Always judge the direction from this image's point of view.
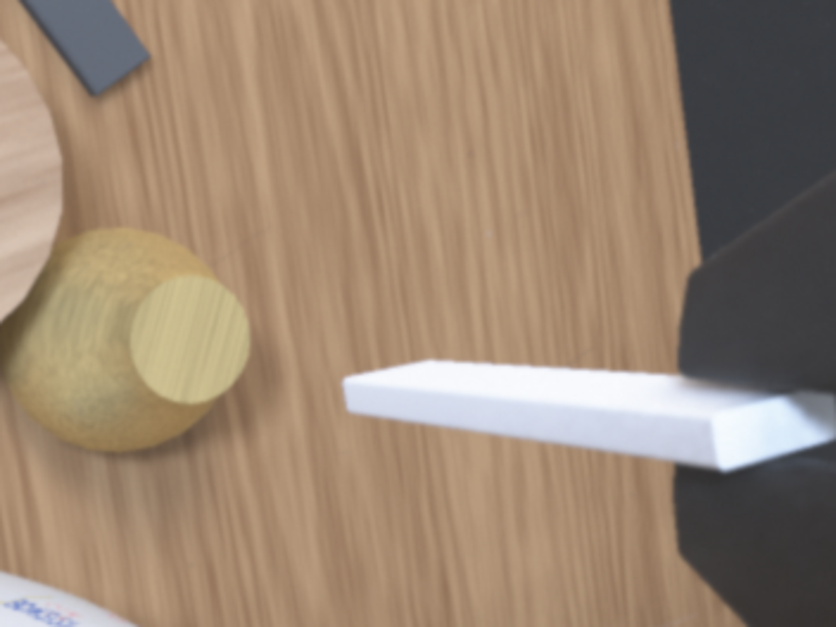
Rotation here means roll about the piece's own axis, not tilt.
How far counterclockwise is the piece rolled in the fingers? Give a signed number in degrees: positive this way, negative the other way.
+12

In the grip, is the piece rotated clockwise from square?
No
